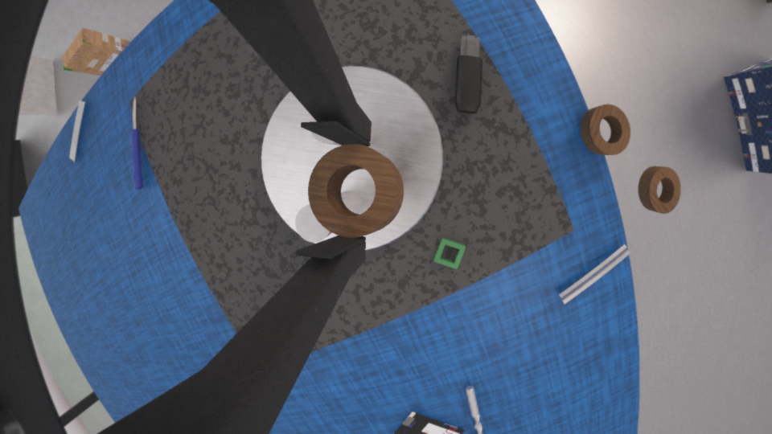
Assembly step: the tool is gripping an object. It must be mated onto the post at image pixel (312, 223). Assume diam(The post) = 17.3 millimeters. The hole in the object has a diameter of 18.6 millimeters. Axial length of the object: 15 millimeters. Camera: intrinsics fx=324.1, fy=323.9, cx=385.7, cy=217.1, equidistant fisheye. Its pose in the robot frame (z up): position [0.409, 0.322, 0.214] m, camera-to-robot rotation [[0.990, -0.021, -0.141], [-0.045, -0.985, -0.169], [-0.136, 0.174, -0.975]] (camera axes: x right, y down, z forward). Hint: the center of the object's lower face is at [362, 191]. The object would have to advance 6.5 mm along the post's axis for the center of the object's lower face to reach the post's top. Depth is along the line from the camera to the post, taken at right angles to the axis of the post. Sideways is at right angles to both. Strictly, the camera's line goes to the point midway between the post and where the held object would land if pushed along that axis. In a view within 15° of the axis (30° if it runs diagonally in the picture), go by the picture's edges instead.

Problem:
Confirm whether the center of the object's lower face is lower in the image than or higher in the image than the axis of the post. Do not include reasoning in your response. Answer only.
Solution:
higher
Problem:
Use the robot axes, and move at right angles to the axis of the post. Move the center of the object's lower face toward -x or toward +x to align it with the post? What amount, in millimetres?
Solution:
-x, 25.3 mm
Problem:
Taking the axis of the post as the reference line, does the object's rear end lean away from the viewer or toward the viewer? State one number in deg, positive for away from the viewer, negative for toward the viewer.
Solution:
1
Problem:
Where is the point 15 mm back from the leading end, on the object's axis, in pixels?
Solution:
[350, 190]
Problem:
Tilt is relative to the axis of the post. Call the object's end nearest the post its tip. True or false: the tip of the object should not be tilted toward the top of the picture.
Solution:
False
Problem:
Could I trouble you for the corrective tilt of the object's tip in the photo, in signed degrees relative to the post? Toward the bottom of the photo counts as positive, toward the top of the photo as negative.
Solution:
-8°
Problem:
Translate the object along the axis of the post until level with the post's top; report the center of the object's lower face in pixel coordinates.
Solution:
[365, 190]
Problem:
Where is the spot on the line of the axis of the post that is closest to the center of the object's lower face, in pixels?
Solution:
[307, 226]
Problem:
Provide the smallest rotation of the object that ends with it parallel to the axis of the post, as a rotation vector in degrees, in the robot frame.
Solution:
[7, 4, 0]
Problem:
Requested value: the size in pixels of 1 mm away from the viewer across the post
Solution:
2.0
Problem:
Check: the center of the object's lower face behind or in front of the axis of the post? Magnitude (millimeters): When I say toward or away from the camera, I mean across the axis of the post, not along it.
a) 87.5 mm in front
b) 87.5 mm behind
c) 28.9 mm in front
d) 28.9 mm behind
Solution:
c
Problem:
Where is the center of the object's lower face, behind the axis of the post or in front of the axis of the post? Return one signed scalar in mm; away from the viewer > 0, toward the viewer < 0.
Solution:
-28.9
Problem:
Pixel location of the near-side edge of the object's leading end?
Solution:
[399, 172]
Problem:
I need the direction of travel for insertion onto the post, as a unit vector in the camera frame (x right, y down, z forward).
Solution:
[0.14, -0.17, 0.98]
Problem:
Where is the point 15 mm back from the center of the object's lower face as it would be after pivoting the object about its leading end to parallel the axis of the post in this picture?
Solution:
[353, 195]
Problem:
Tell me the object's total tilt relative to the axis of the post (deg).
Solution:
8 degrees
